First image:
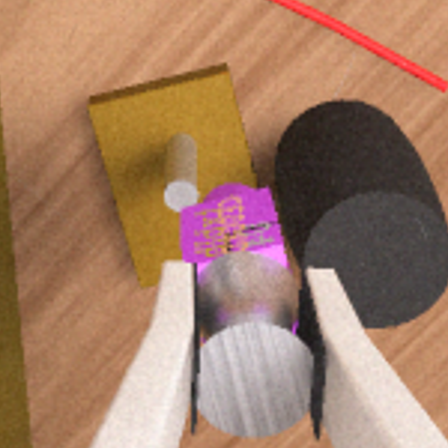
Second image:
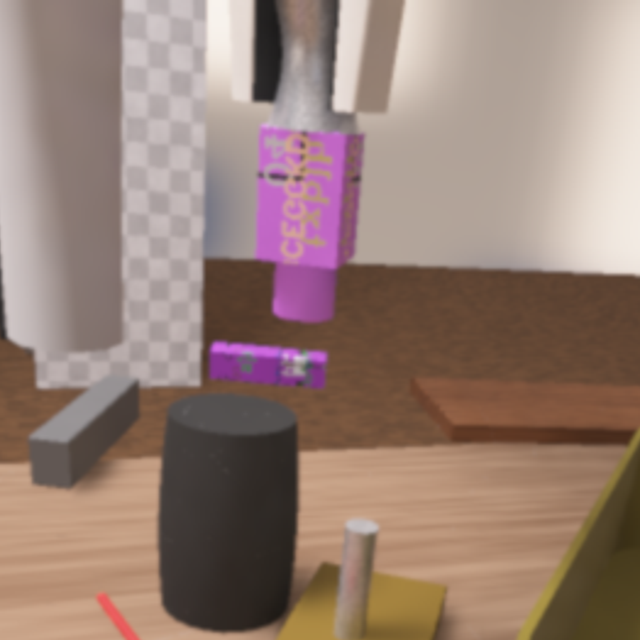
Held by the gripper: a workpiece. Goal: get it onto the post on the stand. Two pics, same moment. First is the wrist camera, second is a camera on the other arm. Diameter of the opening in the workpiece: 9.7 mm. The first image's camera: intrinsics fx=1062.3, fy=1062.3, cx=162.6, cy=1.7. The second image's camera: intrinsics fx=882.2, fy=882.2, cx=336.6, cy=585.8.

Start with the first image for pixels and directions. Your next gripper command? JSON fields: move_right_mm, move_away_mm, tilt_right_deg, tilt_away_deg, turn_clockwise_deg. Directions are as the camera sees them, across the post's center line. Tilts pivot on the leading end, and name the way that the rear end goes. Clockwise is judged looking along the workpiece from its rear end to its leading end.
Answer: {"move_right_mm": -12.2, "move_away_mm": 22.5, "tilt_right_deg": 0, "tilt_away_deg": 1, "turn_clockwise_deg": 0}
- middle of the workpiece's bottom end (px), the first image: [232, 212]
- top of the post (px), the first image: [180, 196]
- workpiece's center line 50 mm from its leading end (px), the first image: [248, 336]
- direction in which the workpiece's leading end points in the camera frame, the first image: [0.01, -0.22, 0.97]
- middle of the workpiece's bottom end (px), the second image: [303, 315]
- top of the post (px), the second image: [362, 526]
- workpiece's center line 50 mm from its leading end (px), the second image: [317, 68]
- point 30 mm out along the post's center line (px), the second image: [374, 423]
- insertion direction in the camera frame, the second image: [-0.09, 0.87, 0.48]
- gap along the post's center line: 59.5 mm
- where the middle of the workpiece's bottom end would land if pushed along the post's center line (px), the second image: [286, 543]
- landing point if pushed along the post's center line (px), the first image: [222, 116]
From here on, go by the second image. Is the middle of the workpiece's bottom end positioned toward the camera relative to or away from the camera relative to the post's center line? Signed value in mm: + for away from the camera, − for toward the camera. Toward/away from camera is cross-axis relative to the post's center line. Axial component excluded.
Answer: -15.7
